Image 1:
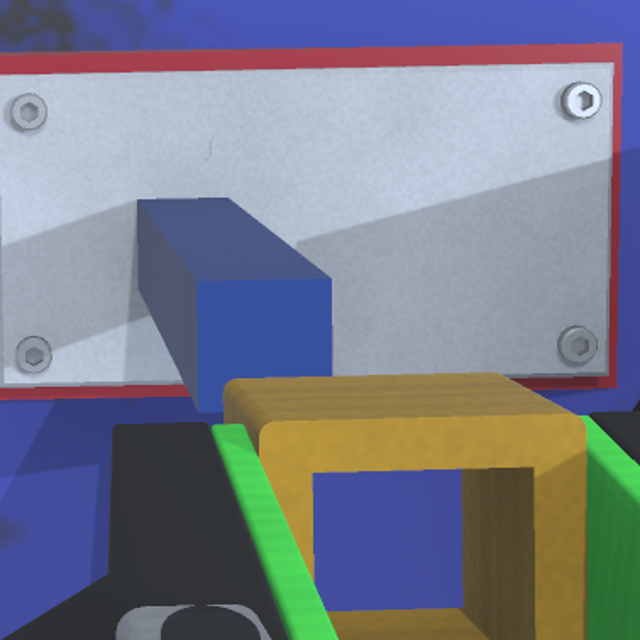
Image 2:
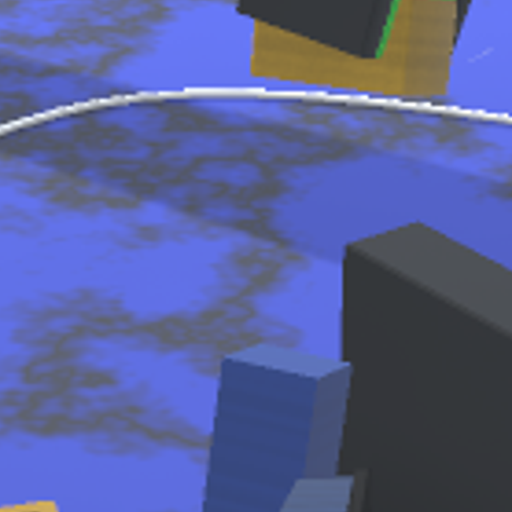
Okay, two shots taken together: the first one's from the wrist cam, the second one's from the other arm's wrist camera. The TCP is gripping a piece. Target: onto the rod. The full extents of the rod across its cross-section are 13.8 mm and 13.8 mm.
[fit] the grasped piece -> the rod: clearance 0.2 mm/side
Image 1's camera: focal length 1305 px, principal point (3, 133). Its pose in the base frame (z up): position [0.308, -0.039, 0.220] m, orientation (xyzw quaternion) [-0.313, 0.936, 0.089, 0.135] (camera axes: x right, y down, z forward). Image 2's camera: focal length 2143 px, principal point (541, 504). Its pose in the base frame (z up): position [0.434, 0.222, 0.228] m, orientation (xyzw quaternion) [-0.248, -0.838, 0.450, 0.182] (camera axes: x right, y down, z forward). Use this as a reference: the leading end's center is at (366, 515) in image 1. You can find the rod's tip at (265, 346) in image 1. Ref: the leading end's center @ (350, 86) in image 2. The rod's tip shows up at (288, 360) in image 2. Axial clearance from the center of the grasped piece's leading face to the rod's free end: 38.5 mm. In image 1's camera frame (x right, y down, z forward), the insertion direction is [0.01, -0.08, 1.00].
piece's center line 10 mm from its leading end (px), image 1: (410, 564)
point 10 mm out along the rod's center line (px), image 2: (298, 289)
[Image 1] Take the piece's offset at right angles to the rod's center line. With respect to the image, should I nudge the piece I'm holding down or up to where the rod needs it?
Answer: up
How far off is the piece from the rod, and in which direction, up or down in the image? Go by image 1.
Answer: 3 mm down
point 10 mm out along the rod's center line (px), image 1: (285, 371)
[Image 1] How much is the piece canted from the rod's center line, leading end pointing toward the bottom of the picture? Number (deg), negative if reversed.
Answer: 2.9
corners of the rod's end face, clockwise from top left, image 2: (222, 357), (261, 343), (352, 363), (317, 378)
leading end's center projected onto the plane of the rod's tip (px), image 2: (310, 365)
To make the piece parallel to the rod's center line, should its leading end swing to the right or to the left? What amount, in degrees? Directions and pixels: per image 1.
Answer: right, 1.3 degrees
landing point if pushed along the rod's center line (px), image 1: (264, 376)
